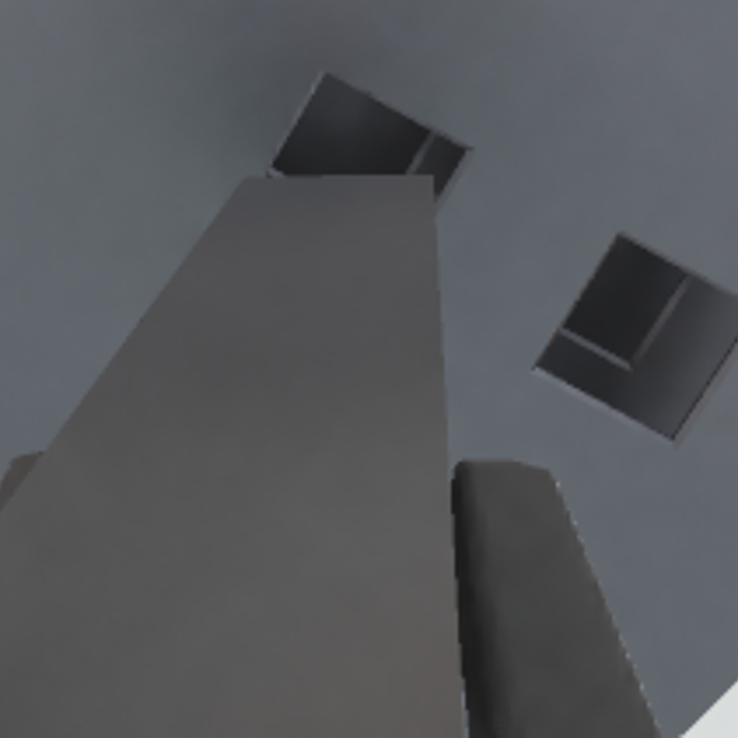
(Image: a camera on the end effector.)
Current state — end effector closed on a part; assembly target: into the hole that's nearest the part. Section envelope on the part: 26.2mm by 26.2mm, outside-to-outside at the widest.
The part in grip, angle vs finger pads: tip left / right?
right
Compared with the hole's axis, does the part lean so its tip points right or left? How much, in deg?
right, 5 degrees
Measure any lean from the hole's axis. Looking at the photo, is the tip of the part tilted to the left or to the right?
To the right.
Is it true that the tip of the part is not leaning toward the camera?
Yes
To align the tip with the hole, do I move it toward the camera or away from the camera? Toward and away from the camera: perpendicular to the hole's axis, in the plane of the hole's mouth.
away
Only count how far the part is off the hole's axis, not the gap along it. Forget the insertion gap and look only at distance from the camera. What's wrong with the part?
Too close to the camera.
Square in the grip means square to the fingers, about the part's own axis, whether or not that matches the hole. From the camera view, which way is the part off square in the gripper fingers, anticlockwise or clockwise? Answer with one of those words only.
anticlockwise
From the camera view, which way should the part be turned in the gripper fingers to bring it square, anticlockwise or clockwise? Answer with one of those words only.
clockwise
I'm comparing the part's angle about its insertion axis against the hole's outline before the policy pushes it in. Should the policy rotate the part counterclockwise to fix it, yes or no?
No.
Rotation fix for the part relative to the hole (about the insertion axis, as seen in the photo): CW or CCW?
CW
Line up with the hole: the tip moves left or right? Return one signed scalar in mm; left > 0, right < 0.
-4
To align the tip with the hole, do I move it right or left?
right
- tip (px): [341, 271]
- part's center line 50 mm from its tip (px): [303, 433]
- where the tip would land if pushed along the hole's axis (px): [332, 175]
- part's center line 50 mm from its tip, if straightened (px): [364, 516]
